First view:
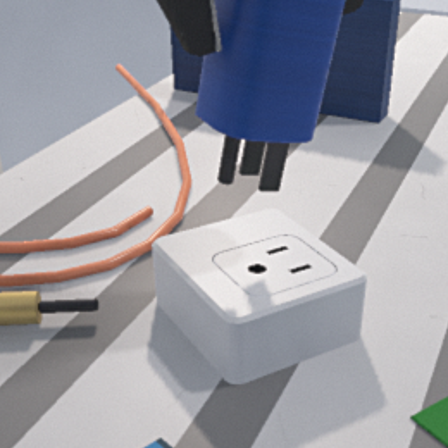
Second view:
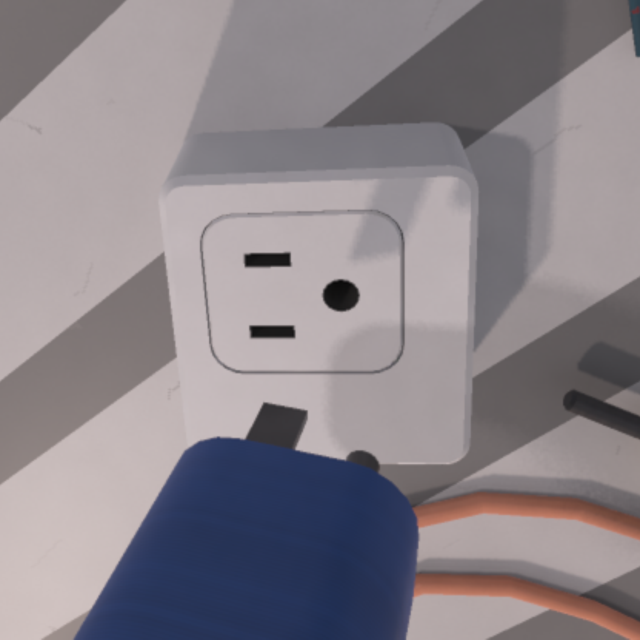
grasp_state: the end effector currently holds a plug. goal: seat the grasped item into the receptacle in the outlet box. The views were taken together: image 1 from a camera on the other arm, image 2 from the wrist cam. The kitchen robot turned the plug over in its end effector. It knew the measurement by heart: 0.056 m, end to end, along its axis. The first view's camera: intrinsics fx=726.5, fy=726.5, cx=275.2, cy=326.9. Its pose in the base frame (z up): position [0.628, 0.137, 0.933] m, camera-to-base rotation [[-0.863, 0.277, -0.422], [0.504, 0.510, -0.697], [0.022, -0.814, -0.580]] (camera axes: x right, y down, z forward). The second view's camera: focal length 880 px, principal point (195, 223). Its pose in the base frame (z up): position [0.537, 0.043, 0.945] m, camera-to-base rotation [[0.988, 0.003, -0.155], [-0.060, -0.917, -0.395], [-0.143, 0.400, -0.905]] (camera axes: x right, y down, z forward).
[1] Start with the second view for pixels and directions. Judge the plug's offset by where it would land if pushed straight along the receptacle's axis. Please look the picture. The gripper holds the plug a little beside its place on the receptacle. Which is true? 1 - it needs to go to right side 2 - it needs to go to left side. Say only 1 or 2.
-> 2

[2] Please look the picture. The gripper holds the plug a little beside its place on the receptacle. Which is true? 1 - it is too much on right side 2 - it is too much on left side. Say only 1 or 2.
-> 1

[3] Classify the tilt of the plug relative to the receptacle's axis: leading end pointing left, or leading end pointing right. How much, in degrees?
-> 12° right

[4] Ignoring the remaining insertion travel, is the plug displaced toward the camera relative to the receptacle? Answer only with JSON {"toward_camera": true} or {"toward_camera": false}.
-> {"toward_camera": false}

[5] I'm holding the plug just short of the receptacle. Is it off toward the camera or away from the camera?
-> It's off away from the camera.

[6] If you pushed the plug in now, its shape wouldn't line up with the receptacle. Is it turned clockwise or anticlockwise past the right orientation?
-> It's turned clockwise past it.

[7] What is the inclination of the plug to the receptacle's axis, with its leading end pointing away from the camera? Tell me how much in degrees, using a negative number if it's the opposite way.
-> 0

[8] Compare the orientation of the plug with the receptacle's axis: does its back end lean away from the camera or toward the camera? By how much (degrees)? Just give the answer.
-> 0°
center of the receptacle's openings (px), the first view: (274, 263)
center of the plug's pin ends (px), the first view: (243, 182)
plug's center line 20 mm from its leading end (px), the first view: (256, 114)
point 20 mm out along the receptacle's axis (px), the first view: (275, 201)
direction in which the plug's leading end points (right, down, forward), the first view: [-0.20, 0.85, 0.48]
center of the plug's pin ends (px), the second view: (321, 453)
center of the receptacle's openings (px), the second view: (302, 296)
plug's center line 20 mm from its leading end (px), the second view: (283, 555)
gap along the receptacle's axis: 20.9 mm
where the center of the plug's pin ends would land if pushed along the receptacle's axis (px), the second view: (322, 371)
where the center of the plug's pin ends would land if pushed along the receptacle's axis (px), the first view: (243, 246)
